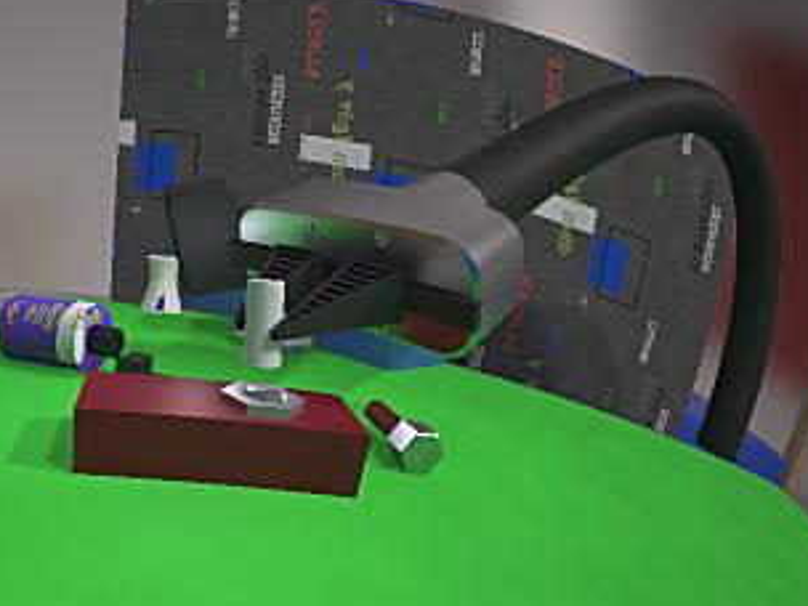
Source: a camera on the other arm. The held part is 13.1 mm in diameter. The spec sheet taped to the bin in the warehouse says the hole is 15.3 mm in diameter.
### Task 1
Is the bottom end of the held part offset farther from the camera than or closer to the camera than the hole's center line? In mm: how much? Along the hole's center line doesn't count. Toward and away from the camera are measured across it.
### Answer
Unclear from this view: probably between 3.0 mm farther and 17.0 mm farther. I'd look again from closer, or from another side.

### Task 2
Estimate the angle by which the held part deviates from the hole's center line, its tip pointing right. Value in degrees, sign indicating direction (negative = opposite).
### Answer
4

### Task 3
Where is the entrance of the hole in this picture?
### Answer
(263, 394)

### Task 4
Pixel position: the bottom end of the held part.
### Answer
(261, 364)

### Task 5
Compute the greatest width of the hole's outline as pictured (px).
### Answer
43

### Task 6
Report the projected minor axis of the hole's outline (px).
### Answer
12

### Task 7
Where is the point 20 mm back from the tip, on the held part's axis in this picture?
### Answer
(264, 309)

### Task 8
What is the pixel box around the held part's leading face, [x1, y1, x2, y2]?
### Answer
[243, 360, 279, 367]

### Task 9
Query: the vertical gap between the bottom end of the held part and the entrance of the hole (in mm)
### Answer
9.0

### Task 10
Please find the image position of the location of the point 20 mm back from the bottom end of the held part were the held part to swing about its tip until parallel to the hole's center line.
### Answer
(268, 310)

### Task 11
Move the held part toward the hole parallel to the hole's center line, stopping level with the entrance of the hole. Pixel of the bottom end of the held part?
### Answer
(258, 387)
